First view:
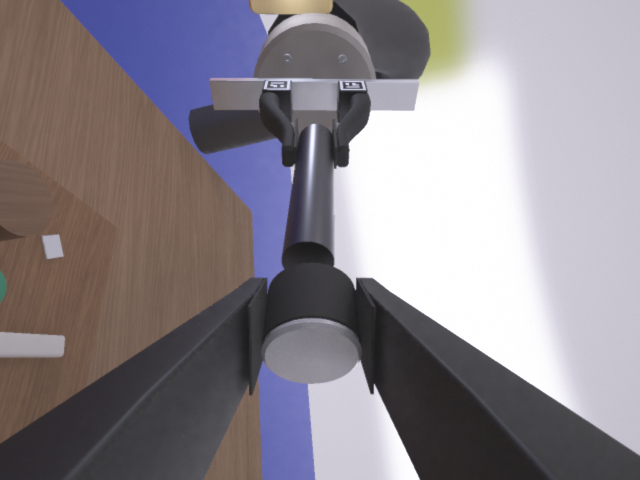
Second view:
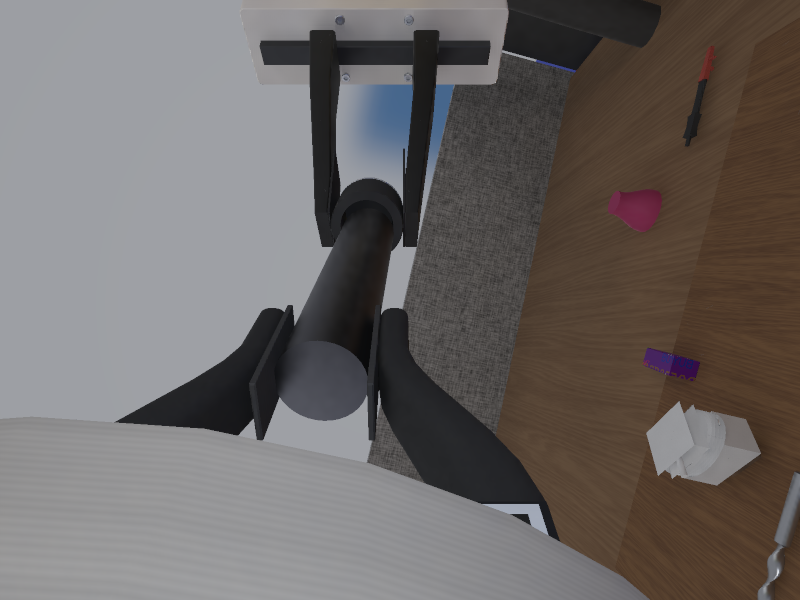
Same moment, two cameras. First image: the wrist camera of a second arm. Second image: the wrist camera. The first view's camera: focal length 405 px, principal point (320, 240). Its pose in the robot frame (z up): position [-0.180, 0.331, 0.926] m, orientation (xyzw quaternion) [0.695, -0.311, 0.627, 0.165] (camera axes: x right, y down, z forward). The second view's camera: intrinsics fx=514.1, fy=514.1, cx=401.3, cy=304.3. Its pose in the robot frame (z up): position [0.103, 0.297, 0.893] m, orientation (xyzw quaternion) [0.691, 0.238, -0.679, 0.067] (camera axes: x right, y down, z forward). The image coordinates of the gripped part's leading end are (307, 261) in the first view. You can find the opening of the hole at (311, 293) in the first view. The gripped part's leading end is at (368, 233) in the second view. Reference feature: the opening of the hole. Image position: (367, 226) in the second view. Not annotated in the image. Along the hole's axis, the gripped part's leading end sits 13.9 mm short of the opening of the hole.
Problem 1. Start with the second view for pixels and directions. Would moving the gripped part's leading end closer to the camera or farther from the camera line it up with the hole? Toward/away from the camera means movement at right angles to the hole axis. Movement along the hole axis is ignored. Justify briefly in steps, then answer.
The second view: tip at (368, 233), hole at (367, 226)
The first view: tip at (307, 261), hole at (311, 293)
Let g be the gap along the axis, d the offset away from the second view's camera, and s the offset to the right in the second view
s ≈ 1.0 mm
In the second view it looks 2.4 mm out along the axis: 0.29 g + 0.96 d - 0.01 s = 2.4
In the first view it looks 11.1 mm out along the axis: 0.73 g - 0.67 d - 0.15 s = 11.1
Solving: g = 13.9 mm, d = -1.7 mm
Answer: farther

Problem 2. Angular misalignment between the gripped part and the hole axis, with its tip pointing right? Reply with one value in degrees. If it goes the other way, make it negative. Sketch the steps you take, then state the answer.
Tip at (368, 233)
50 mm back along its center line: (350, 288)
If it were straight, that would be at (357, 288)
The difference has a component of 6.6 px left
At about 3.65 px/mm, that's 6.6 / 3.65 = 1.8 mm
Its back end leans asin(1.8 / 50) = 2° that way, so its tip points right
Answer: 2

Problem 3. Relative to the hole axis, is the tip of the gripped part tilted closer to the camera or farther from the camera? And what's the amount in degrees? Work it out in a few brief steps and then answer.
If it were straight, the gripped part would be seen about 18° from end-on
It's seen about 18° from end-on
Its back end leans 18 - 18 = 0°
Answer: 0°
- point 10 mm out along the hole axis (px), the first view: (311, 272)
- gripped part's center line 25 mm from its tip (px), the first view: (310, 219)
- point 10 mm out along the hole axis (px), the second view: (365, 233)
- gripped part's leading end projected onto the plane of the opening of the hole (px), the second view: (370, 222)
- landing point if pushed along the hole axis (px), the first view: (307, 290)

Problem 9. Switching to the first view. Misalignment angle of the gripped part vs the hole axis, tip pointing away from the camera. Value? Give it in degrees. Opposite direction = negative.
0

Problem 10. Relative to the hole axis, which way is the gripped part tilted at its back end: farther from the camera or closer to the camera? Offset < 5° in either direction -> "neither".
neither

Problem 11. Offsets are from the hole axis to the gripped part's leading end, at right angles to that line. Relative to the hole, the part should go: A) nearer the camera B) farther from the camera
B

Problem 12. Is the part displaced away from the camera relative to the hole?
No
